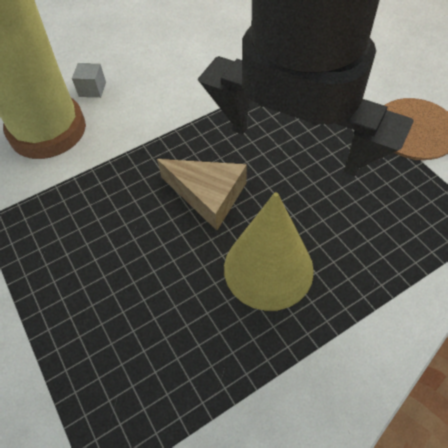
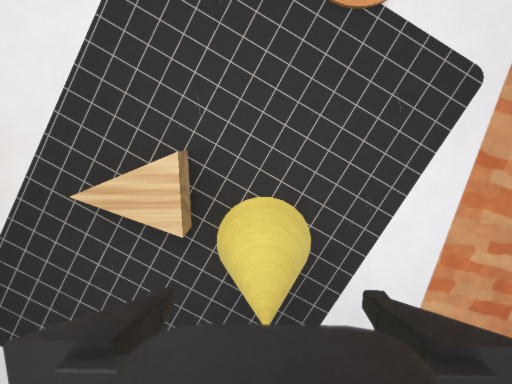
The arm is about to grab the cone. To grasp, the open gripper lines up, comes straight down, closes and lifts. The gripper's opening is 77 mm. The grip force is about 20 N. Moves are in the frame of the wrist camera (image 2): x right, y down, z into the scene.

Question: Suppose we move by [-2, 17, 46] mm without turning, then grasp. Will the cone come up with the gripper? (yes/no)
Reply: yes

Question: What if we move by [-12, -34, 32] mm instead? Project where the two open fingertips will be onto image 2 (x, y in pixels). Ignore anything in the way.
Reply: [168, 209] and [317, 210]

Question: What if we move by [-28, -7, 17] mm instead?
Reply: [125, 268] and [289, 270]
